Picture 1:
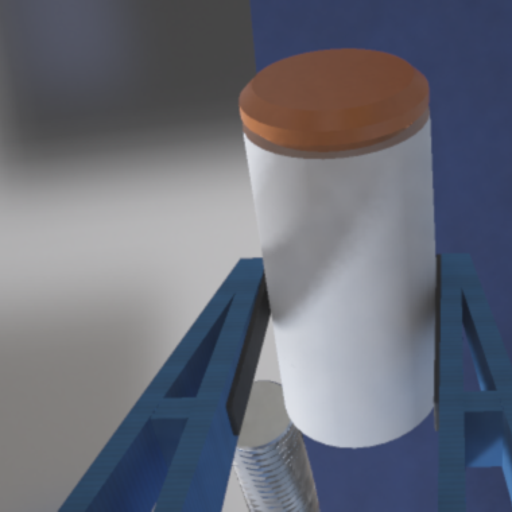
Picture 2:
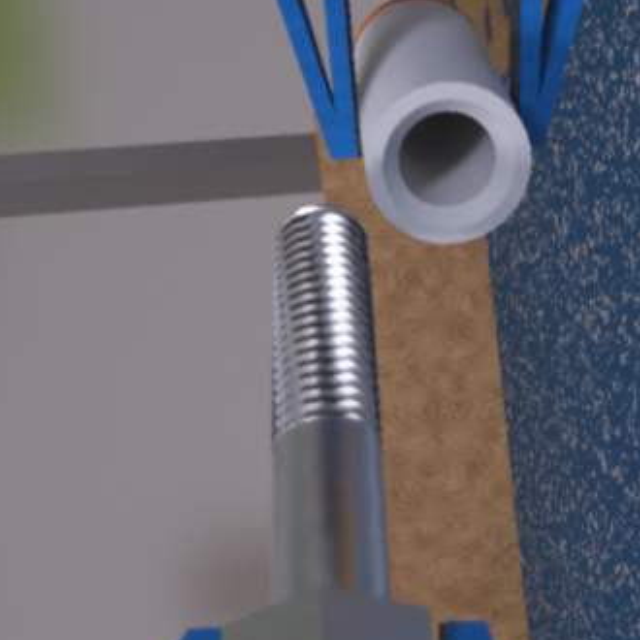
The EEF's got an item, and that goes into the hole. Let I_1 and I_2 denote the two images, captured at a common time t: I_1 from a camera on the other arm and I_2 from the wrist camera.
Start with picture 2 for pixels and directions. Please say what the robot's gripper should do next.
Tilt the item's tail end 3 degrees right and 15 degrees to the near side, pivoting on its leading end. Move the item 15 mm right and 3 mm to the near side. Then guide it straight in.
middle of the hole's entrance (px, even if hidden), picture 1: (363, 385)
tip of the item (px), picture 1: (257, 412)
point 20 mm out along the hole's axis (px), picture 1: (374, 501)
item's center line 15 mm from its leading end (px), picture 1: (273, 468)
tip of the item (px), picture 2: (322, 240)
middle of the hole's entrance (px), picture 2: (449, 166)
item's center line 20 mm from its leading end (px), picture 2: (325, 376)
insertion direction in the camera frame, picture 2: [-0.14, -0.58, 0.80]
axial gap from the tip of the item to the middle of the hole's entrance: 8 mm
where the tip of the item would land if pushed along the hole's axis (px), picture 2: (320, 209)
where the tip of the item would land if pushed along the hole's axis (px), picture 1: (248, 364)

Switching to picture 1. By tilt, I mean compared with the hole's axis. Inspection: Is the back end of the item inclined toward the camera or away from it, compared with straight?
The back end is inclined 15° away from the camera.

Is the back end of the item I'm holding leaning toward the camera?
No.
